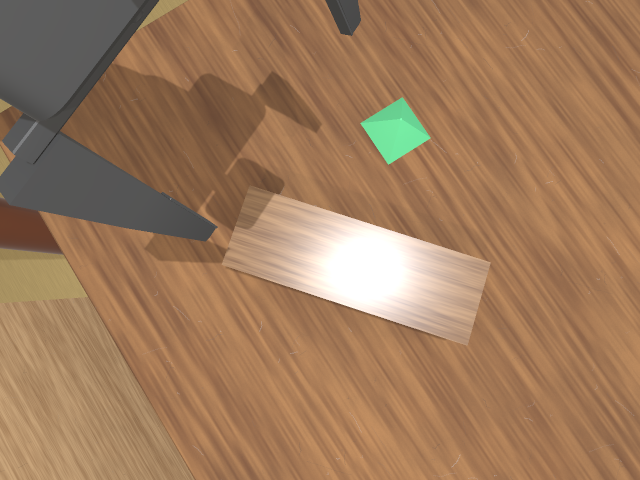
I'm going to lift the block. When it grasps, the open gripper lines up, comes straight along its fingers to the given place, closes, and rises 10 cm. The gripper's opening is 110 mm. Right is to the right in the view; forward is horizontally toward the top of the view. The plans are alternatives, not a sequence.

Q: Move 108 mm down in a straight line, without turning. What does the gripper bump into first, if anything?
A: The block

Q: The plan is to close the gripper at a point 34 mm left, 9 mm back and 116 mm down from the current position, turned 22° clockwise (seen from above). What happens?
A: A finger catches its edge, and pushes it aside.

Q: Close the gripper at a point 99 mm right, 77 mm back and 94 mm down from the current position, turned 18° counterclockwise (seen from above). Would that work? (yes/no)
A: yes

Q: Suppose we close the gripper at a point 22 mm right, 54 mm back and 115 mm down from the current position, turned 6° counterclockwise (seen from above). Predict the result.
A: It's held firmly, and lifts cleanly.

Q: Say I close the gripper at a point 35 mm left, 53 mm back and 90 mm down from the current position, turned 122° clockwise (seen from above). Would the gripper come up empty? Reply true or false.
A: true

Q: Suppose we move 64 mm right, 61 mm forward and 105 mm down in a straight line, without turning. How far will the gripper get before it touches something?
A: All the way
